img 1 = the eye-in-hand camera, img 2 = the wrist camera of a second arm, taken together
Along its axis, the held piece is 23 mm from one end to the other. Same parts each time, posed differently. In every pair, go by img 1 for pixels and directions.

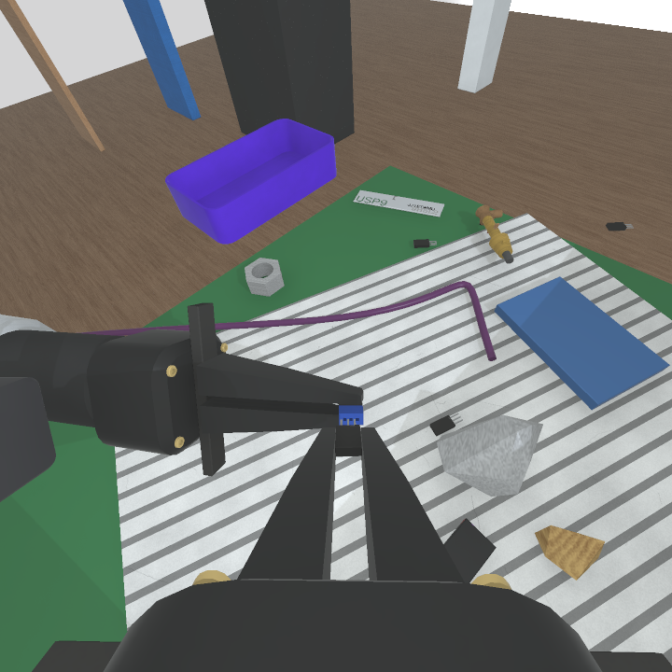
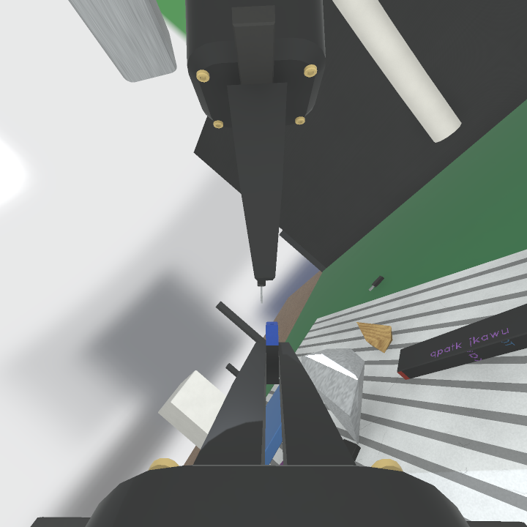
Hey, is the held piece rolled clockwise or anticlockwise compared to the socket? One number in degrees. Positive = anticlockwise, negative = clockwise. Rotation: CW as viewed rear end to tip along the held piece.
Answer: 3
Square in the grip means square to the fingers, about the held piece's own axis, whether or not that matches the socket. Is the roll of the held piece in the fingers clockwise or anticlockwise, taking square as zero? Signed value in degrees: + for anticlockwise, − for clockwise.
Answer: 2
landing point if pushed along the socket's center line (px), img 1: [347, 410]

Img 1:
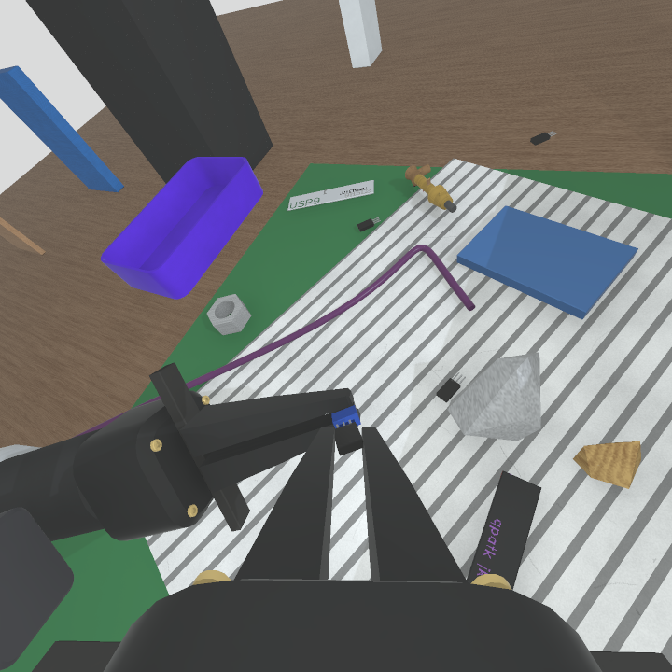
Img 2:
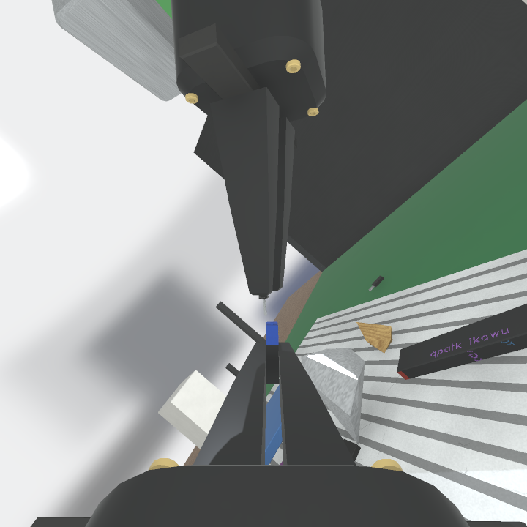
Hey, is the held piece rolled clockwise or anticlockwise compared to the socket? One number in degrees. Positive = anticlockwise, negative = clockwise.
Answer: -3
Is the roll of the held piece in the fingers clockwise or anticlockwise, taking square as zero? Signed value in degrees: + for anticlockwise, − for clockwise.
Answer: 18
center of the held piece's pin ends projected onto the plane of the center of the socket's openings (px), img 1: [342, 418]
